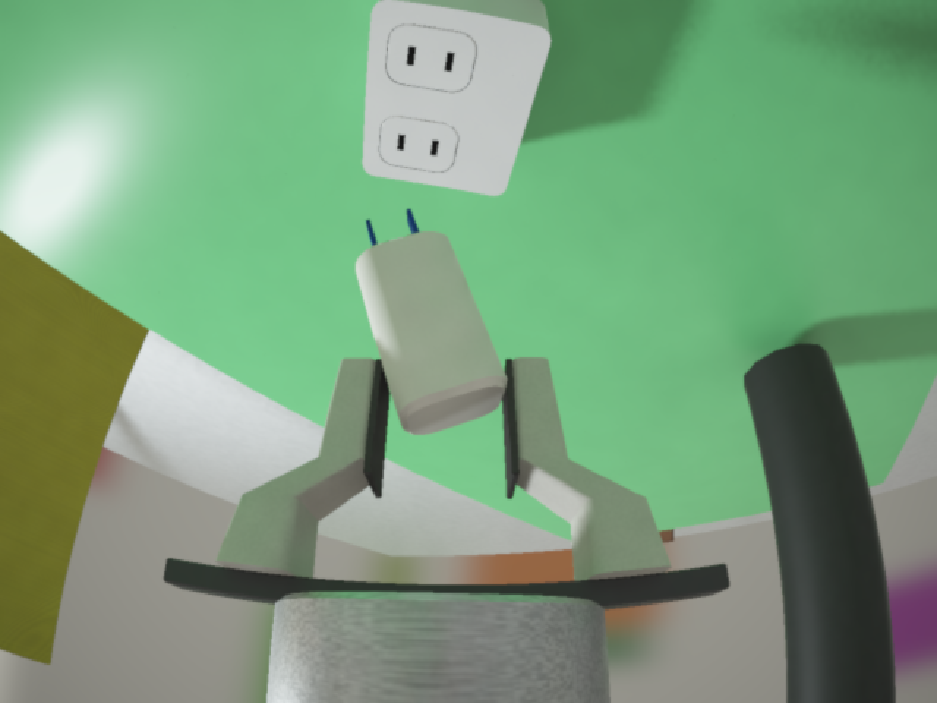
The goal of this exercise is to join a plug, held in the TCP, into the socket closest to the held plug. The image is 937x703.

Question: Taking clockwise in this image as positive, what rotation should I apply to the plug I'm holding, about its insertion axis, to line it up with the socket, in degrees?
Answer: +10°
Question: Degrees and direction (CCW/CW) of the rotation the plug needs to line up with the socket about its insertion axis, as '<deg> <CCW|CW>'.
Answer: 10 CW
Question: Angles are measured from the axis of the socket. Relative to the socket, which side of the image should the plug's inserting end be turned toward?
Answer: Right
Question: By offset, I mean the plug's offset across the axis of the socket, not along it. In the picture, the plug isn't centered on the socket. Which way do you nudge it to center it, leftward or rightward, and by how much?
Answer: Rightward, 2.6 mm
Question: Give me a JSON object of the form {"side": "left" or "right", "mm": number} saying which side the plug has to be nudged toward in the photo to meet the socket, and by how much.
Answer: {"side": "right", "mm": 2.6}
